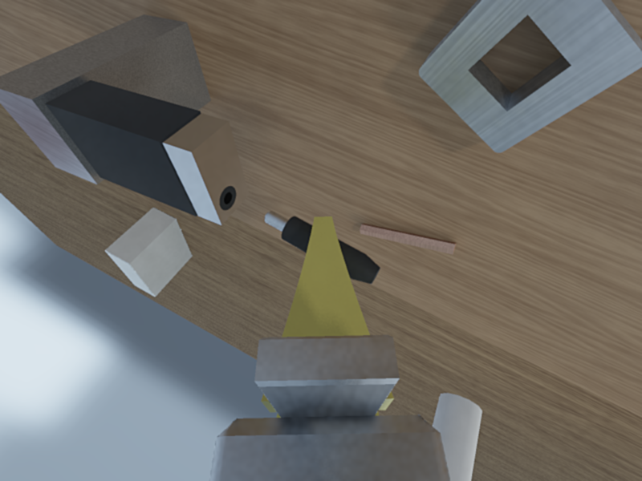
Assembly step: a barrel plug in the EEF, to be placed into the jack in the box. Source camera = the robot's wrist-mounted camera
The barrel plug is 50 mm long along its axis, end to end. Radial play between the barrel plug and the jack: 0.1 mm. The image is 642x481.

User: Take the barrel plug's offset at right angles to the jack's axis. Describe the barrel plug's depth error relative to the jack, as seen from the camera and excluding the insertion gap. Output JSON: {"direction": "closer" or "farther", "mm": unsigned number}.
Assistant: {"direction": "closer", "mm": 3}
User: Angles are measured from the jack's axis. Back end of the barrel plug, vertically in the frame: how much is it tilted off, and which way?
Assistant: 8°, down
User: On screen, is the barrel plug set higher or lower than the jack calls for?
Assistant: lower
